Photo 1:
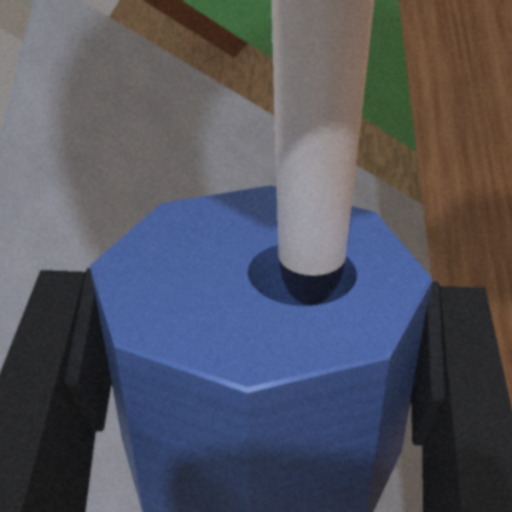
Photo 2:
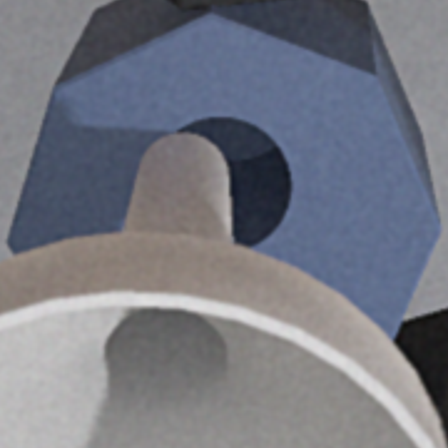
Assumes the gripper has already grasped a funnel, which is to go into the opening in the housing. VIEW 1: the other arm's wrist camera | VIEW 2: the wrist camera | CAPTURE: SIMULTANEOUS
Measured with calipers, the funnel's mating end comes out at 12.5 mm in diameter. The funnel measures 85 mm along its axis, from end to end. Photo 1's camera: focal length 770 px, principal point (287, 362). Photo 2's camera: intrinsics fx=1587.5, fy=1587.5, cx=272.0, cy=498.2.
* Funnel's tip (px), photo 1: (312, 254)
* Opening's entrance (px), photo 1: (302, 272)
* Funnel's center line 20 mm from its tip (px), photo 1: (317, 128)
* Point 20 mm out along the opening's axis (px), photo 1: (307, 142)
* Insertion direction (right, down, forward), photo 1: [-0.02, 0.74, 0.67]
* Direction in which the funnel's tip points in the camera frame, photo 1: [-0.01, 0.71, 0.70]
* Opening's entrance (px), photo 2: (221, 186)
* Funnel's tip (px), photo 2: (183, 177)
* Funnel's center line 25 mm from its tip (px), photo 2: (175, 259)
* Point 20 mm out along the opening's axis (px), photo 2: (211, 250)
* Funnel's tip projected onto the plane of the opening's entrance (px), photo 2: (183, 176)
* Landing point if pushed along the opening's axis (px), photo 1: (311, 256)

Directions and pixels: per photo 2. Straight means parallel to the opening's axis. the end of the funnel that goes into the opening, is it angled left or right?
left

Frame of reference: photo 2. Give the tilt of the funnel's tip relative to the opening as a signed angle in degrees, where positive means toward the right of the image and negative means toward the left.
-2°

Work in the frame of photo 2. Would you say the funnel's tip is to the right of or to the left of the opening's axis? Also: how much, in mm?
4 mm left
